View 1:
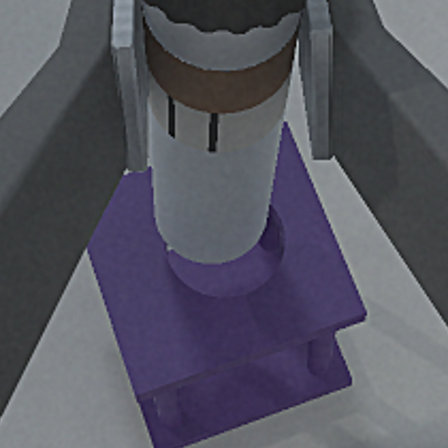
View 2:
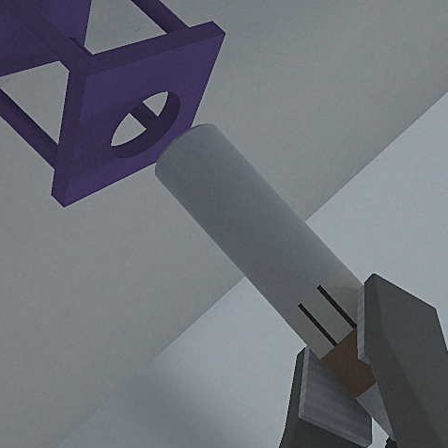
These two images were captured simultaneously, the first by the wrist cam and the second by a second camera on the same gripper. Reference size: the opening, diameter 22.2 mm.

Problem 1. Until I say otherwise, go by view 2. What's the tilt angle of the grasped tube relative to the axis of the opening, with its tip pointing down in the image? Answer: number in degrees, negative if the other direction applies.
-4

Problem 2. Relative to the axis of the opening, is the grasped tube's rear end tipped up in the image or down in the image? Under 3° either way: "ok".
Down

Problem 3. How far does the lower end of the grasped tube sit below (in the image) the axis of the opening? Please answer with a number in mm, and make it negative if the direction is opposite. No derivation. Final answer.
-2

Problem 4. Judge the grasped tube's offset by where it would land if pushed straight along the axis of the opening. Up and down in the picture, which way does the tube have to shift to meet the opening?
Down
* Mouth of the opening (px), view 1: [225, 240]
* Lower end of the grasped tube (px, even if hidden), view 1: [211, 212]
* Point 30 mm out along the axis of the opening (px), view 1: [219, 172]
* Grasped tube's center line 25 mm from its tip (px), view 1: [214, 156]
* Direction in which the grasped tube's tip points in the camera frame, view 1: [-0.07, 0.40, 0.91]
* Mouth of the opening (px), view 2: [147, 125]
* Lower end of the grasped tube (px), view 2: [184, 149]
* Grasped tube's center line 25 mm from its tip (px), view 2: [249, 220]
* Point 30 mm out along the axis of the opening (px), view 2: [229, 204]
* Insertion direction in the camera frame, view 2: [-0.73, -0.68, 0.09]
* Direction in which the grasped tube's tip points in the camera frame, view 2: [-0.68, -0.73, 0.10]
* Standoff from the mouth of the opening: 12 mm
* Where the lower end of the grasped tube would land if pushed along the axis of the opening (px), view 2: [152, 119]
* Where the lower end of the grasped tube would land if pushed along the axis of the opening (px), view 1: [213, 236]

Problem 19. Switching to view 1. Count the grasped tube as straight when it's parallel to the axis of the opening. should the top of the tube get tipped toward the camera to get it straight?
no

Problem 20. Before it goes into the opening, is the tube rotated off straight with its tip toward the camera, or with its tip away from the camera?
It's rotated with its tip away from the camera.
